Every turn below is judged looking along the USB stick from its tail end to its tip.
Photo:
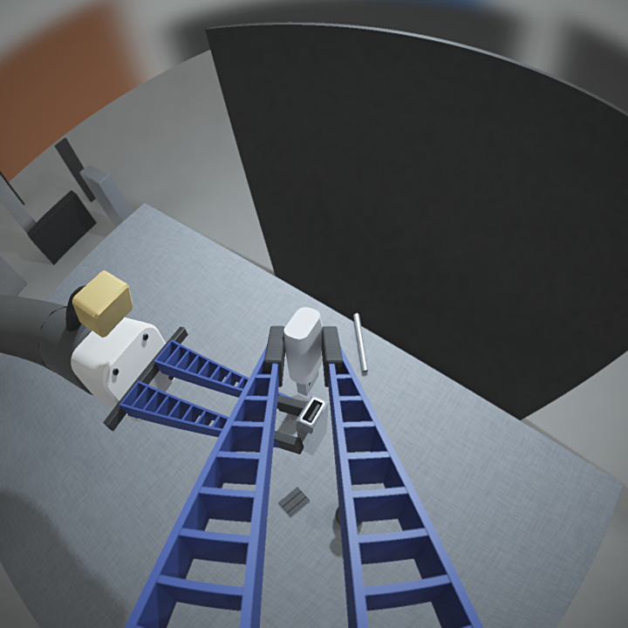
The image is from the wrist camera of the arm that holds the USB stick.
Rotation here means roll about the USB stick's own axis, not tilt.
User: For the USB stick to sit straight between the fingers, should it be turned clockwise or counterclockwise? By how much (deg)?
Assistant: 27.3° counterclockwise
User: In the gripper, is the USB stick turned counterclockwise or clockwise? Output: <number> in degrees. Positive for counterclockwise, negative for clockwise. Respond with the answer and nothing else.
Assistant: -27.3
